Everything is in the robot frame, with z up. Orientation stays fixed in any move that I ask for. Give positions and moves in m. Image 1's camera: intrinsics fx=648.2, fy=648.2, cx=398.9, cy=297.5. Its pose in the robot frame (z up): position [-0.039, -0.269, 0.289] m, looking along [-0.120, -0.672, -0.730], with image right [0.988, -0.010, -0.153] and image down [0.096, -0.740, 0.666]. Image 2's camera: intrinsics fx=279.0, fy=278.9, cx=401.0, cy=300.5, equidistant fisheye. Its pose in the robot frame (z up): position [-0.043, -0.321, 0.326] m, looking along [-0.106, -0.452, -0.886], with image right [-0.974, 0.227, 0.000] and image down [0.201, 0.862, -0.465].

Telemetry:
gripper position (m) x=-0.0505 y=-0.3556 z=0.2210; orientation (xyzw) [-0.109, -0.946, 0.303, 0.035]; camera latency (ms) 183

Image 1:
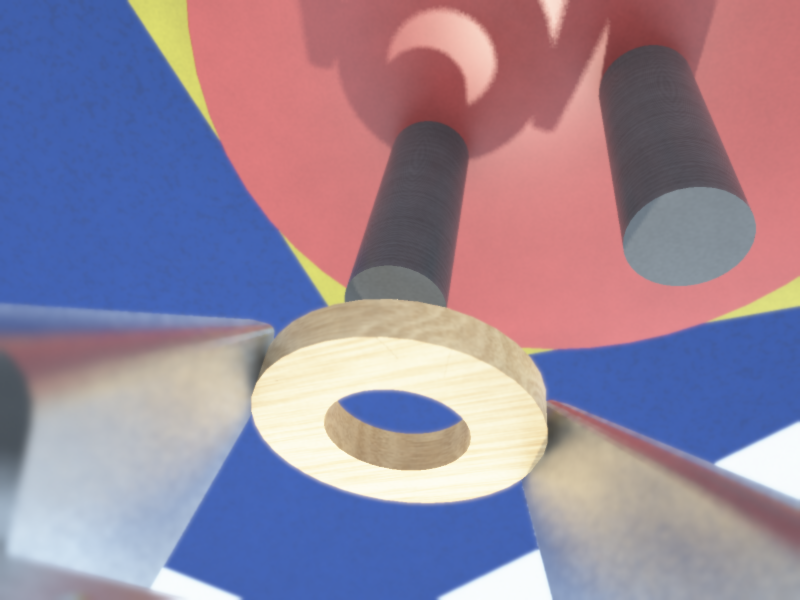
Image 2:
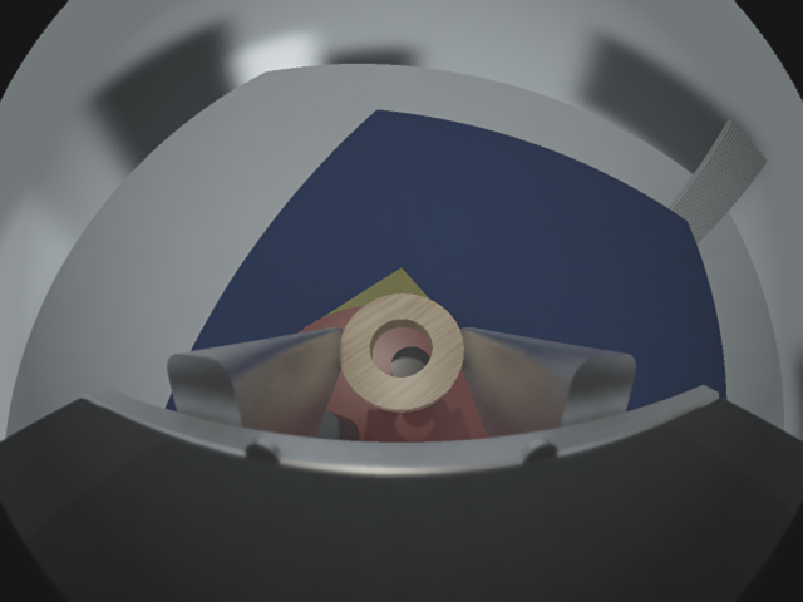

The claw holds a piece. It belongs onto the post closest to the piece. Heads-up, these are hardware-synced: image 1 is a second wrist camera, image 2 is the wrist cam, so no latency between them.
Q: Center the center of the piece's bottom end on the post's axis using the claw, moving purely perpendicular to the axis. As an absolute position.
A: x=-0.0549 y=-0.3546 z=0.2210
